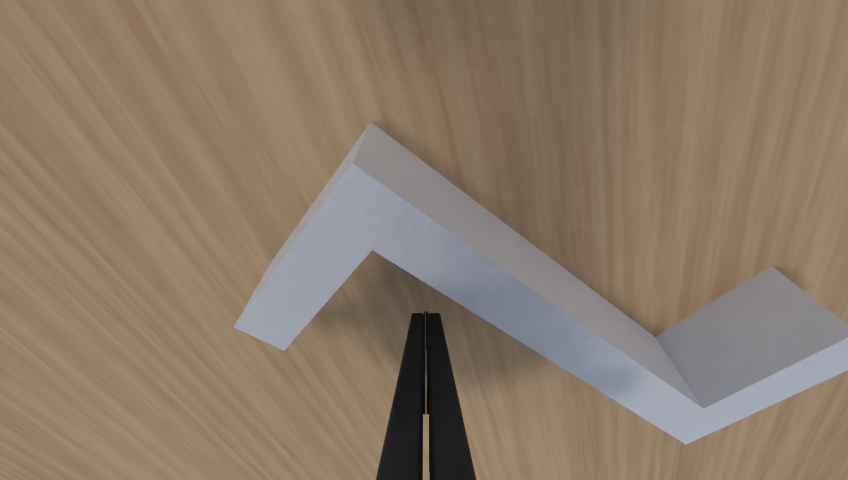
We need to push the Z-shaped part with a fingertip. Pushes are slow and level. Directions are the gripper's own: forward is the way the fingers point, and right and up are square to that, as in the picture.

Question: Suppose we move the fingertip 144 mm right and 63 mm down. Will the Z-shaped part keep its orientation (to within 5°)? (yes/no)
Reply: yes

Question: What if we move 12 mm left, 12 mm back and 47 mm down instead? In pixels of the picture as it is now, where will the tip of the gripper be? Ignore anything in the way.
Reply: (396, 425)
